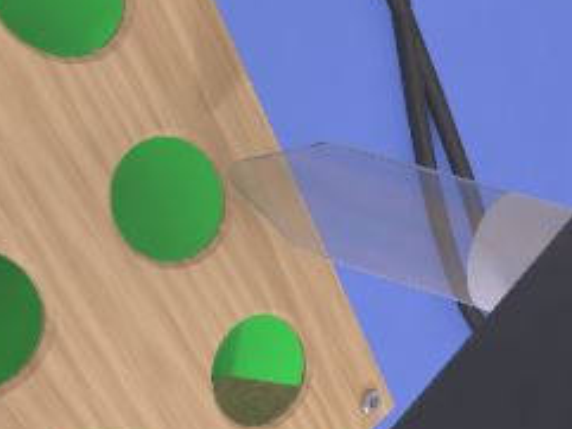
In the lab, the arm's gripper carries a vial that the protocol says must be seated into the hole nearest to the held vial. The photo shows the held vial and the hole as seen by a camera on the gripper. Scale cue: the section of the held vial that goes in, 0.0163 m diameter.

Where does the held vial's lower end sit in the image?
(239, 173)

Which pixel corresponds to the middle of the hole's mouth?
(175, 199)

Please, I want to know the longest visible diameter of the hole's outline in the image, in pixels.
127

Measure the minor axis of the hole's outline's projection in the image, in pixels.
114

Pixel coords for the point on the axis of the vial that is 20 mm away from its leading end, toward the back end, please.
(352, 206)

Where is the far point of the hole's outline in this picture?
(229, 200)

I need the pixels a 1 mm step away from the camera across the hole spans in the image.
6.2

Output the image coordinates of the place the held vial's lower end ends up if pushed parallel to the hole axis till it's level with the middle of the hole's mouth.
(198, 171)

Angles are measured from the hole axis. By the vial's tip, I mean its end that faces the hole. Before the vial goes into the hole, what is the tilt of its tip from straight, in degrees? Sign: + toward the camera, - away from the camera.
+7°

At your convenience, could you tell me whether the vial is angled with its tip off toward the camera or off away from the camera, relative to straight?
Toward

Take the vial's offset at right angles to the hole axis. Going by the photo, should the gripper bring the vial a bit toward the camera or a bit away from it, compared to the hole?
A bit toward the camera, 4 mm.

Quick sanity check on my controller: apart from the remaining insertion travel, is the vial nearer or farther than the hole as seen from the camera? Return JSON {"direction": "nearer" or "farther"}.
{"direction": "farther"}
